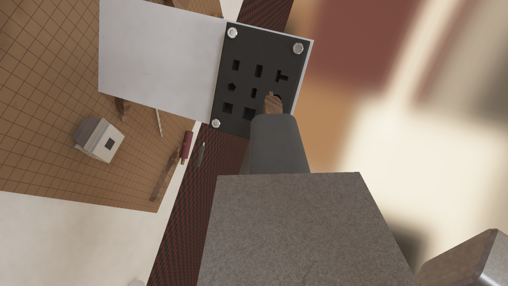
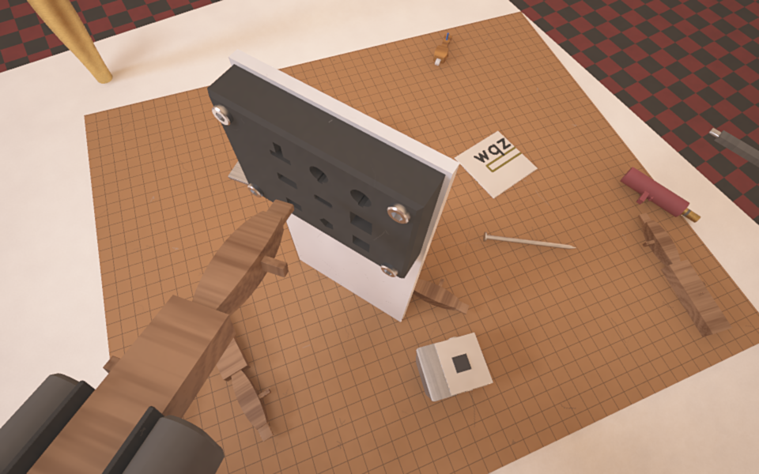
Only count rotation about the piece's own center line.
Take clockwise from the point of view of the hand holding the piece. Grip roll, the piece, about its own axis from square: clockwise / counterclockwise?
Clockwise
